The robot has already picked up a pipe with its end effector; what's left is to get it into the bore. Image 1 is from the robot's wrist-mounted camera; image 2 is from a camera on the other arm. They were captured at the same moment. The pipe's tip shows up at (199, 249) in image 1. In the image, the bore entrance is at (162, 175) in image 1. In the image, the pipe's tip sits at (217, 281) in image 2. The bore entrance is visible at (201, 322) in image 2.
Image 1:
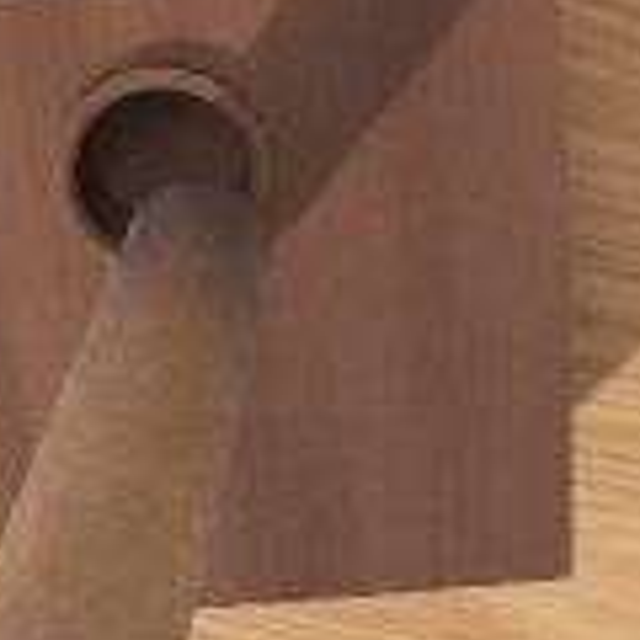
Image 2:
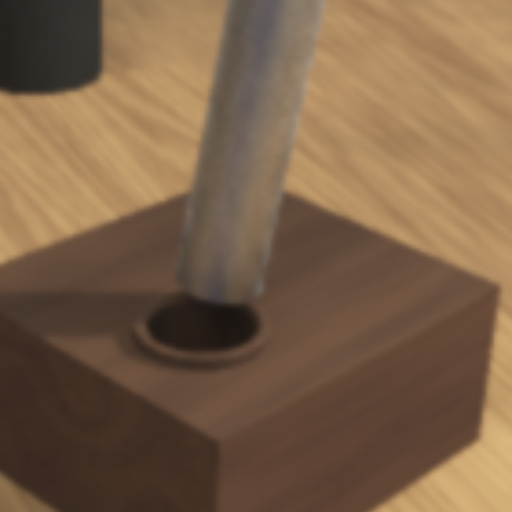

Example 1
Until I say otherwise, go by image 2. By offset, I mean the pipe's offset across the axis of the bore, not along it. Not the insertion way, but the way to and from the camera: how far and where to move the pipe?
9 mm closer to the camera
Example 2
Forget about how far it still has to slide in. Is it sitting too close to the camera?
No
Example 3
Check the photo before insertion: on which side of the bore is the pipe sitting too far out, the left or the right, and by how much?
The right, 3 mm
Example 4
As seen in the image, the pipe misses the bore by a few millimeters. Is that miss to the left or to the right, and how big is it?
To the right, 3 mm
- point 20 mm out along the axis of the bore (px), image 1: (152, 220)
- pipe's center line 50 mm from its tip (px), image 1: (136, 451)
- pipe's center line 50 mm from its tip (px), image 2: (262, 68)
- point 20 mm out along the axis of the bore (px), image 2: (204, 239)
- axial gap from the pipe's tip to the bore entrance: 5 mm
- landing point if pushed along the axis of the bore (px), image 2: (217, 301)
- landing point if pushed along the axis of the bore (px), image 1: (201, 237)
